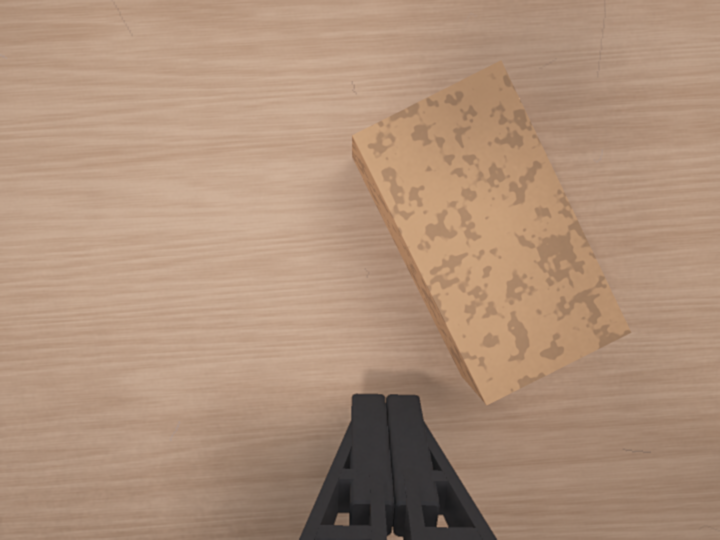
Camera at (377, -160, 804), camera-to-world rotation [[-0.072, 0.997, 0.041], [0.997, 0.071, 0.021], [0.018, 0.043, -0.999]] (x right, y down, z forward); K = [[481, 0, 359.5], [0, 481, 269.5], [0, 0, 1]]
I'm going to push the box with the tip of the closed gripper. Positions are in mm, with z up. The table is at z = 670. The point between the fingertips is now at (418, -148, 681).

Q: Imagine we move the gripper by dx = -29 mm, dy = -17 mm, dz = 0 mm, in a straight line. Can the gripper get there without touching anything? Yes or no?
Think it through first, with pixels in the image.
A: Path of the gripper's tip: (384, 408) to (328, 292)
Height above the table: 11 mm to 11 mm
Nothing is in the way.
Answer: Yes

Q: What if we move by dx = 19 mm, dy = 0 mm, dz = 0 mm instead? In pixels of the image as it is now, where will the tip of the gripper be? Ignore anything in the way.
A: (379, 481)

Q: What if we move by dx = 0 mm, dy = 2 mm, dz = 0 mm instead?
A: (392, 408)

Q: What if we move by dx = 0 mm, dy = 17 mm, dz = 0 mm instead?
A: (448, 412)

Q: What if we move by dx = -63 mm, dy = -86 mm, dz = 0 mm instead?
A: (63, 140)

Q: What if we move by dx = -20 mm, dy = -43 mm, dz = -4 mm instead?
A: (227, 318)
